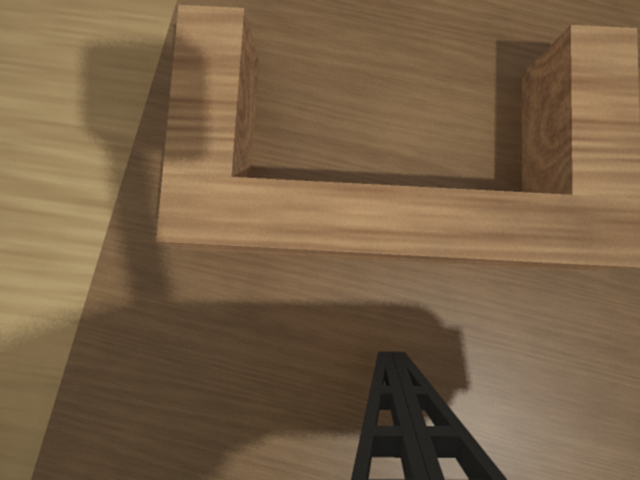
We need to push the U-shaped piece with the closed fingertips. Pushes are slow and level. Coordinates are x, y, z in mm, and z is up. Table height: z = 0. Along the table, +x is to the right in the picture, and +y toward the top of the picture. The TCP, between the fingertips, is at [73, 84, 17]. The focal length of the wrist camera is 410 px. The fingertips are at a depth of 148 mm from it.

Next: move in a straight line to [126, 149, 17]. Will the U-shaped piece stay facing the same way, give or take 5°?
No.
